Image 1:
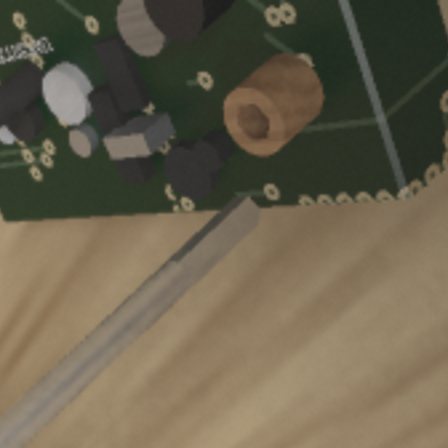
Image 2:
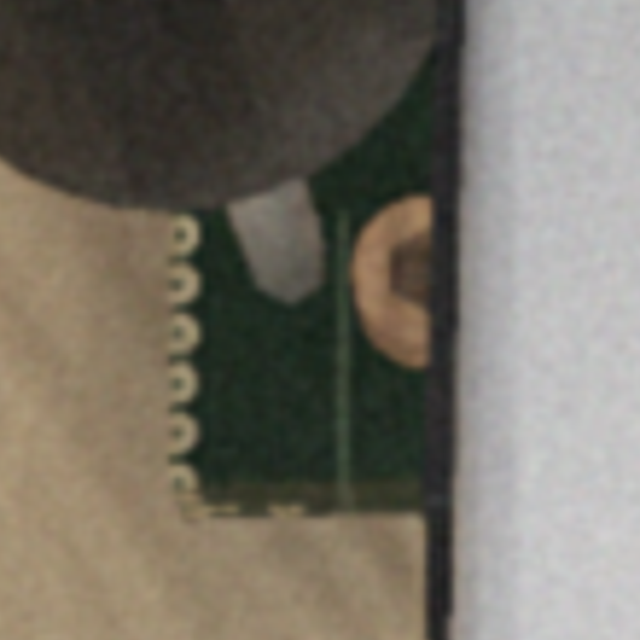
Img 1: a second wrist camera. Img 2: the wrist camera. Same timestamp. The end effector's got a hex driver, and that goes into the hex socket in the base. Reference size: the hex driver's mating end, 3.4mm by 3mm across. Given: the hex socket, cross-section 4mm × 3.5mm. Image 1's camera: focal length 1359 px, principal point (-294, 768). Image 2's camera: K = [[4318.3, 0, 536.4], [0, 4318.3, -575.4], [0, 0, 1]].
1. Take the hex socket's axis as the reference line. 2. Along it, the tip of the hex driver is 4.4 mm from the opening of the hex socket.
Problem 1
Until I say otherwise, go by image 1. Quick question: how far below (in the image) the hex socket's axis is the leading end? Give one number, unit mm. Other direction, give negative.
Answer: 5.8

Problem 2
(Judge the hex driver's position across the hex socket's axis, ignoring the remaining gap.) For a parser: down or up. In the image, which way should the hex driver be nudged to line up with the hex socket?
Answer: up

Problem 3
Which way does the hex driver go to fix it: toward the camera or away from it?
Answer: Toward the camera, 2.0 mm.

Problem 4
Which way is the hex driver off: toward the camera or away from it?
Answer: Away from the camera, 2.0 mm.

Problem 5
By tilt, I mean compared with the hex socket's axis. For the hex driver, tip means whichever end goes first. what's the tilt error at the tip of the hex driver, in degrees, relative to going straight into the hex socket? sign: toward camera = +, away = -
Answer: -3°

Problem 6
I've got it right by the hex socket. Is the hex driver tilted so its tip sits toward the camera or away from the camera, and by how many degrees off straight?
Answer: Tip away from the camera, 3°
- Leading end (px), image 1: (247, 209)
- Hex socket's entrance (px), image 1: (253, 122)
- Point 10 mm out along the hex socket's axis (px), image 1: (176, 189)
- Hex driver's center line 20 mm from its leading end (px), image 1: (103, 345)
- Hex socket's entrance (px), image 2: (426, 269)
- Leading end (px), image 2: (291, 266)
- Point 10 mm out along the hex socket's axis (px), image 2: (420, 217)
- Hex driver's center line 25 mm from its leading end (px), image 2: (253, 156)
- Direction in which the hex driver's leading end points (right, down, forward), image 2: [0.01, 0.36, 0.93]
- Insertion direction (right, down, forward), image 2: [0.00, 0.41, 0.91]
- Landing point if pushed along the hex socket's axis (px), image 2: (296, 288)
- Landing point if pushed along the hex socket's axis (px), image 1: (280, 180)
